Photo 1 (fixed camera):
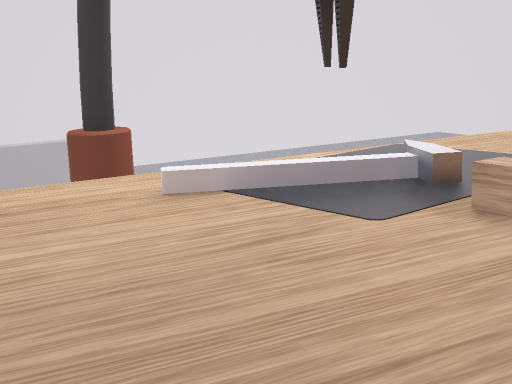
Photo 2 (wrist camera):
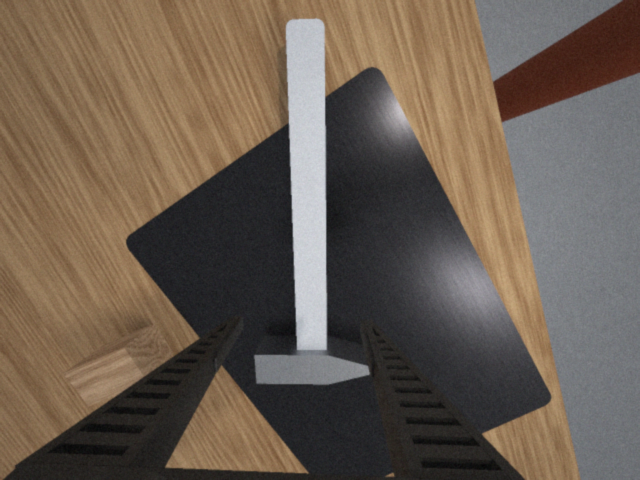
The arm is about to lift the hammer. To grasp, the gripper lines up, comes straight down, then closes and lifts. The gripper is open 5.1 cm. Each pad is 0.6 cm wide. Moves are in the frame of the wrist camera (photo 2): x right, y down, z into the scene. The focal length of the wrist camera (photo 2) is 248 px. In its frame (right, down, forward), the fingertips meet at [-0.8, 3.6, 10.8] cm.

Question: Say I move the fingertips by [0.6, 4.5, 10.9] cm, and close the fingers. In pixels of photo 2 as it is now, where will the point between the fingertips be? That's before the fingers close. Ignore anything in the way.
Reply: [317, 332]

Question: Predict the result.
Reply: It's held firmly, and lifts cleanly.

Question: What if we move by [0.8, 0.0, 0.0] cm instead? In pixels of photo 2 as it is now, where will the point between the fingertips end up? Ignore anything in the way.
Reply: [319, 324]

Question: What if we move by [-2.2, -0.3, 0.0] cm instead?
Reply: [251, 315]
